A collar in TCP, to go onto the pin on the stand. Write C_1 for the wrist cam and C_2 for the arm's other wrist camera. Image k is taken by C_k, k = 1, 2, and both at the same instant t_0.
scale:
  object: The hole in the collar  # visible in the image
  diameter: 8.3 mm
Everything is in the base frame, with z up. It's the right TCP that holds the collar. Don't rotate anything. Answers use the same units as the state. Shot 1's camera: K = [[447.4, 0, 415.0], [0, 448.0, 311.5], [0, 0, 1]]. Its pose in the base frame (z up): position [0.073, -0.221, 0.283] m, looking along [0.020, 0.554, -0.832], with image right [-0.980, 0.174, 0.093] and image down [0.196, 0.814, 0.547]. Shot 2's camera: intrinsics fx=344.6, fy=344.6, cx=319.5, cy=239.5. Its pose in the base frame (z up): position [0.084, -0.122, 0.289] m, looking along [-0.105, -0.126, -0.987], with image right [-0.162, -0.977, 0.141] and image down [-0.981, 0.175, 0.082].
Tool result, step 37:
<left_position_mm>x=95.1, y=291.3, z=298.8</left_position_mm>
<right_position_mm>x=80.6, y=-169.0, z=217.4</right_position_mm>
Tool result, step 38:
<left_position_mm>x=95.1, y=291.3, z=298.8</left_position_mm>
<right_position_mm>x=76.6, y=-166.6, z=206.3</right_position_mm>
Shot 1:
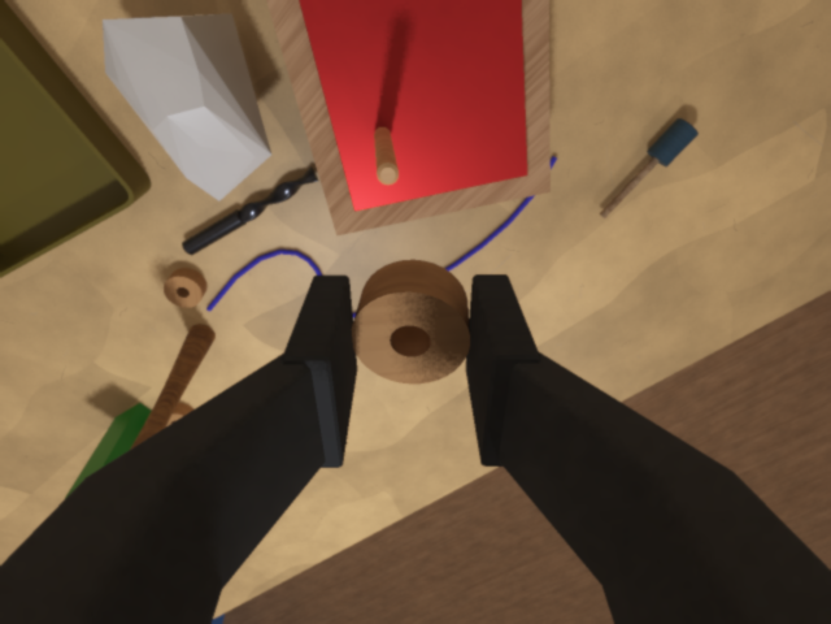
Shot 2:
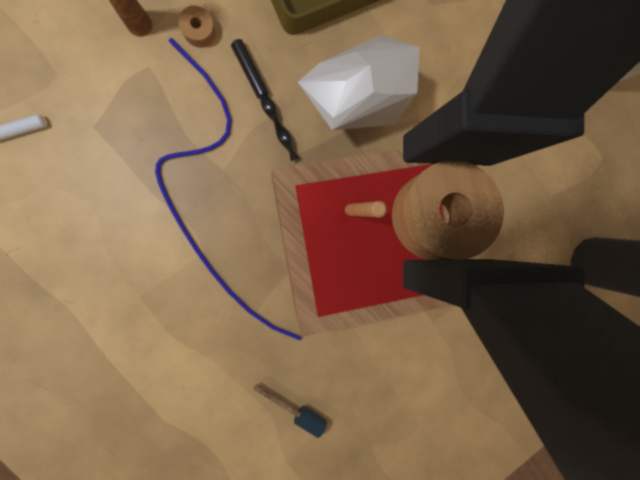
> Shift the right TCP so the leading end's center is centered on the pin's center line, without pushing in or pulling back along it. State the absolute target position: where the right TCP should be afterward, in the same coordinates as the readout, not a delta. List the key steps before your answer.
Now at x=76.6, y=-166.6, z=206.3
Move by x=1.1, y=-8.3, z=0.0
x: 76.6 + 1.1 = 77.7
y: -166.6 - 8.3 = -174.9
z: 206.3 + 0.0 = 206.3
Answer: x=77.7, y=-174.9, z=206.3
